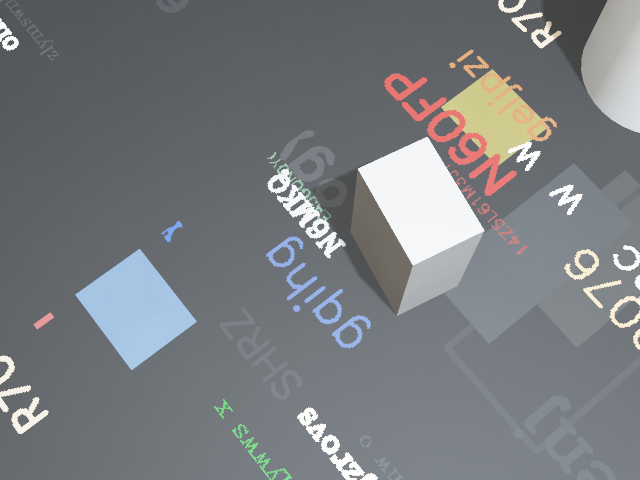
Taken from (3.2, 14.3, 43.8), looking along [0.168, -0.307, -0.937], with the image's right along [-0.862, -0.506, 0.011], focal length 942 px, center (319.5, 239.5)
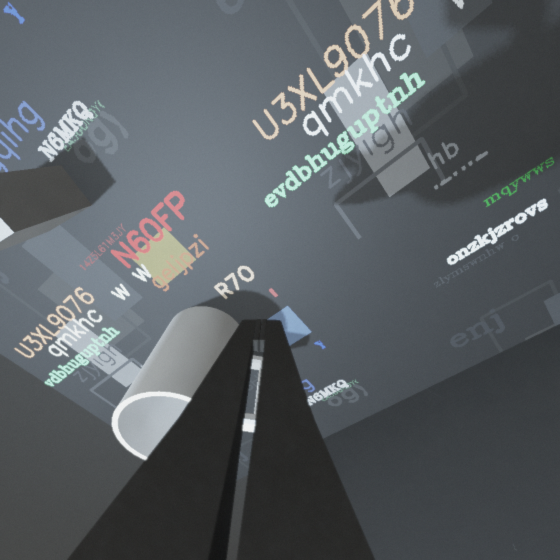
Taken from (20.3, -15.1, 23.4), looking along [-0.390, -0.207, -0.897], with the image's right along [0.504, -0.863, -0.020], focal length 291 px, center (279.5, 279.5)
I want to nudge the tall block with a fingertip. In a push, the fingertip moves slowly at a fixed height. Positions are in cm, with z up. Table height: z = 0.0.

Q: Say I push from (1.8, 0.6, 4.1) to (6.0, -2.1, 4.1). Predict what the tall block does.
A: It slides, and turns counterclockwise by about 45° (seen from above).

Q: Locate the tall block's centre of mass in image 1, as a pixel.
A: (411, 231)
